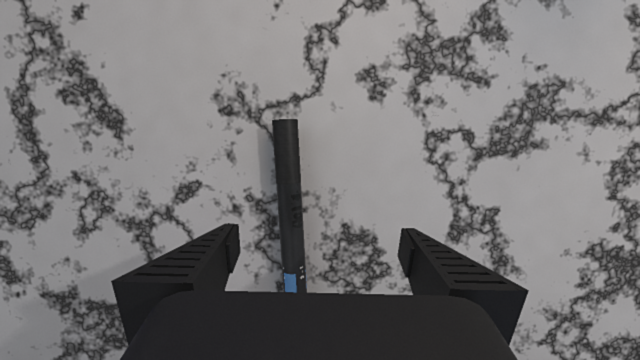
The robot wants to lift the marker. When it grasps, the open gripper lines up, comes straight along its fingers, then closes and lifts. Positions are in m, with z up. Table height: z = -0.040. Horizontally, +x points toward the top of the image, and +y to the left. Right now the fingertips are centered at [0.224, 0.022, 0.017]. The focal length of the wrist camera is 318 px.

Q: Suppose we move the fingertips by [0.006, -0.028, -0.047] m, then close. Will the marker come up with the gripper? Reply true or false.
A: false
